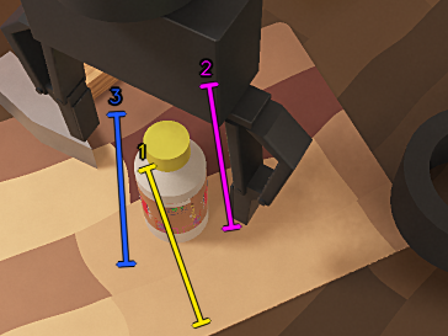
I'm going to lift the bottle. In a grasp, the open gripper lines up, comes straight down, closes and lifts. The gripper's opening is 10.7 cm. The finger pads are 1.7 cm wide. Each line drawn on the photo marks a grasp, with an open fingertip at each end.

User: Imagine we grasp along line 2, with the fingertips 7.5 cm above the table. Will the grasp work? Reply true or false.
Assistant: false
